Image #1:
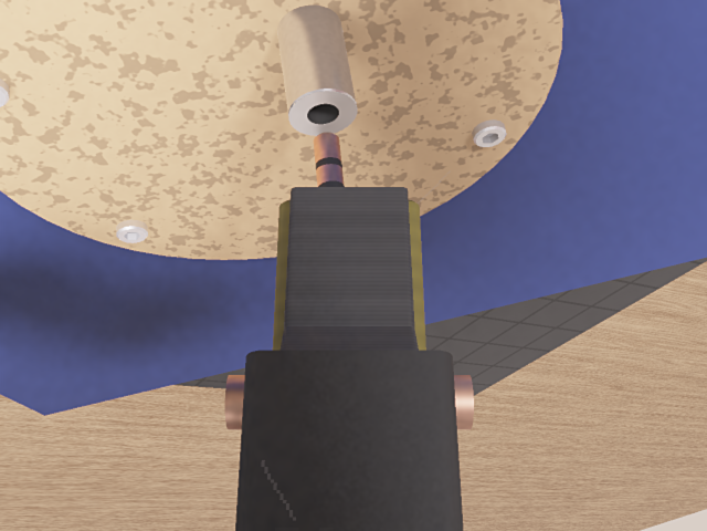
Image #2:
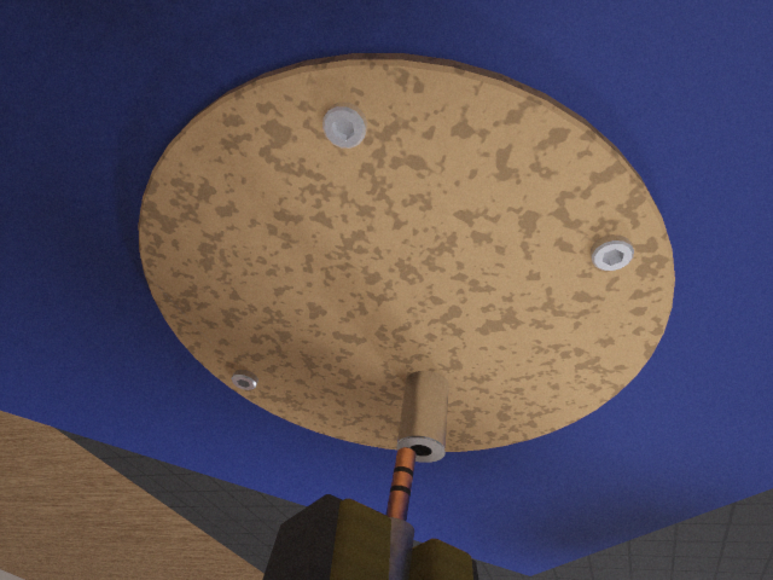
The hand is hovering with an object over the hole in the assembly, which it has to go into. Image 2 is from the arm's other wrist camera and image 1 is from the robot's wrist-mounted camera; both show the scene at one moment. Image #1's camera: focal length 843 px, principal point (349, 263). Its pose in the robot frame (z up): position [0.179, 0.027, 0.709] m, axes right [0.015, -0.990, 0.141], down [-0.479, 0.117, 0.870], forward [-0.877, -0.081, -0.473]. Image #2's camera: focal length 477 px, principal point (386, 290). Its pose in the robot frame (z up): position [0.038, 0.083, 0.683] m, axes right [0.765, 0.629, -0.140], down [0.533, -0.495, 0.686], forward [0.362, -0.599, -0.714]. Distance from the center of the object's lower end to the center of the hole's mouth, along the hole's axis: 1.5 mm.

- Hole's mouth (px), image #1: (323, 114)
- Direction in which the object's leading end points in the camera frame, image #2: [0.18, -0.61, 0.77]
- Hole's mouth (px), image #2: (420, 450)
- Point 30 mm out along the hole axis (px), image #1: (356, 320)
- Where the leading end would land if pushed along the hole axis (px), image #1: (324, 128)
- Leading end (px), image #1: (325, 136)
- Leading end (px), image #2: (407, 451)
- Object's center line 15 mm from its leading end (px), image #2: (393, 533)
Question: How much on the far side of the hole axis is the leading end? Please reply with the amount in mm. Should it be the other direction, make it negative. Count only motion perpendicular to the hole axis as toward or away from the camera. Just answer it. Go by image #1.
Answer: 3.0
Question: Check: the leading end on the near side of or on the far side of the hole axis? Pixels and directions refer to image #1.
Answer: Far side
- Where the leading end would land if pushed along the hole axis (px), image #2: (407, 443)
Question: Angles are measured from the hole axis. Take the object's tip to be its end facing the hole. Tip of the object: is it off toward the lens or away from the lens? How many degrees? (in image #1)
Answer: Toward the lens, 5°
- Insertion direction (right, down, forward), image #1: [-0.14, -0.87, 0.47]
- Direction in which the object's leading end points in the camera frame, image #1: [-0.09, -0.91, 0.40]
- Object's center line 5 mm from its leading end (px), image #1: (329, 169)
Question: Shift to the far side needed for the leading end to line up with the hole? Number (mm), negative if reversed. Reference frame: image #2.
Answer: 1.8
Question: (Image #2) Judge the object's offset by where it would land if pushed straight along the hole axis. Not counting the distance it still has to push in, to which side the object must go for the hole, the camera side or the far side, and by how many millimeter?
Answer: To the far side, 1.8 mm.
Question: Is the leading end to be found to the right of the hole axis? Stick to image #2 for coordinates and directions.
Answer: No
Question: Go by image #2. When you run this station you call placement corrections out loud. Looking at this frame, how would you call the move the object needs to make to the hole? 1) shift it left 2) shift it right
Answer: 2
